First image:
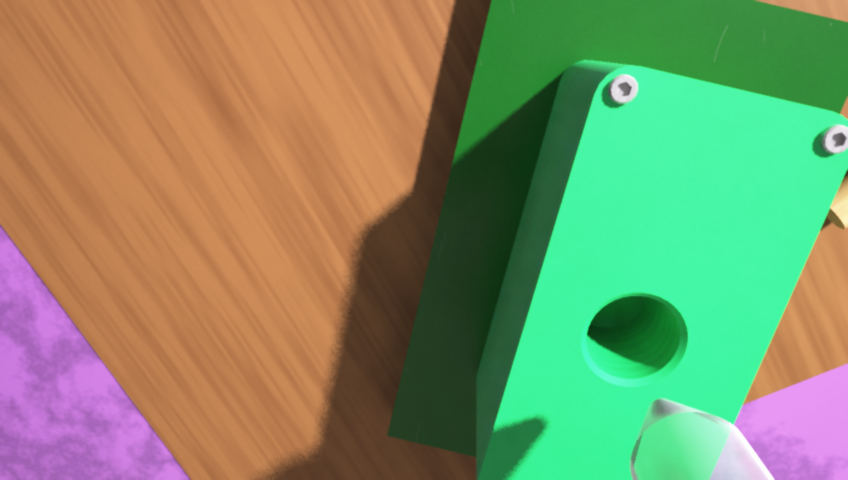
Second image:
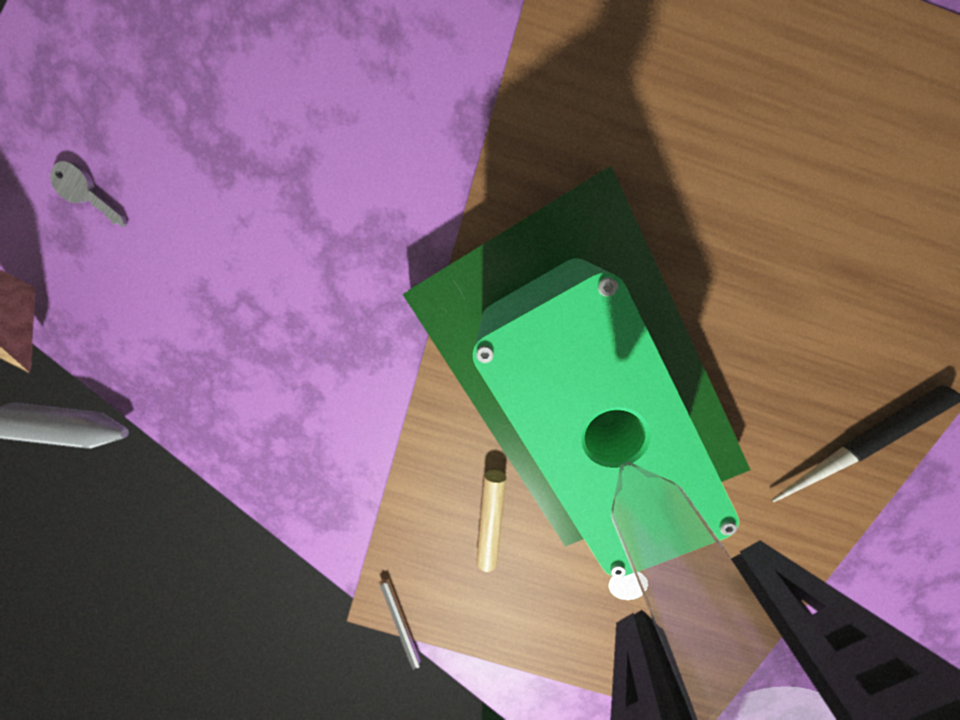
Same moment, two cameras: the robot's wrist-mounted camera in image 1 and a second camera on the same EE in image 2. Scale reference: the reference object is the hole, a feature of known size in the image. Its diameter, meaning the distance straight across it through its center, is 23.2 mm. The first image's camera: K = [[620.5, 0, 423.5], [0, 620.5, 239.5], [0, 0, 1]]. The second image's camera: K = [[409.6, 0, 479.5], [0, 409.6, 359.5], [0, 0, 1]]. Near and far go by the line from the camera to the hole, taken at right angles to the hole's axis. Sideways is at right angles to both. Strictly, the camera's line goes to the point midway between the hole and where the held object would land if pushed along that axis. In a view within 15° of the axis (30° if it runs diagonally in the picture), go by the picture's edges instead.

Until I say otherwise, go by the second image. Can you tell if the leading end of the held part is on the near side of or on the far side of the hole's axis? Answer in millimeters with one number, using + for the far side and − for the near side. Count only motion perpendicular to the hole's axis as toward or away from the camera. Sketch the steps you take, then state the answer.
The second image: tip at (627, 469), hole at (615, 438)
The first image: tip at (661, 409), hole at (634, 340)
Let g be the gap along the axis, d the offset away from the second image's camera, and s the offset to the right in the second image
s ≈ -1.1 mm
In the second image it looks 10.1 mm out along the axis: 0.54 g + 0.84 d + 0.01 s = 10.1
In the first image it looks 15.2 mm out along the axis: 0.49 g - 0.62 d - 0.62 s = 15.2
Solving: g = 24.7 mm, d = -3.9 mm
Answer: -3.9
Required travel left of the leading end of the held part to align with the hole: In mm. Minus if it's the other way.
-1.1
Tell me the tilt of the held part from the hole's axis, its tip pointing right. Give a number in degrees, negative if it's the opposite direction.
-2
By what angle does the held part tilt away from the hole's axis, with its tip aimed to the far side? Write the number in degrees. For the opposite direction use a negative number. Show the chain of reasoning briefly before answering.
Tip at (627, 469)
50 mm back along its center line: (704, 609)
If it were straight, that would be at (694, 605)
The difference has a component of 6.7 px to the far side
At about 3.67 px/mm, that's 6.7 / 3.67 = 1.8 mm
Its rear end leans asin(1.8 / 50) = 2° that way, so its tip points to the near side
Answer: -2
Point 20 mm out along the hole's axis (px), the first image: (656, 381)
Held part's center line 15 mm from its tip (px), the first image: (682, 450)
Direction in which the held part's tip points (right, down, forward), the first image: [0.10, -0.26, 0.96]
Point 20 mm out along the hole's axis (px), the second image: (630, 468)
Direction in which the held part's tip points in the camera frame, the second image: [0.02, -0.34, 0.94]
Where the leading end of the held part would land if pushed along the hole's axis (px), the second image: (609, 432)
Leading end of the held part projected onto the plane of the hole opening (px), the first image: (633, 354)
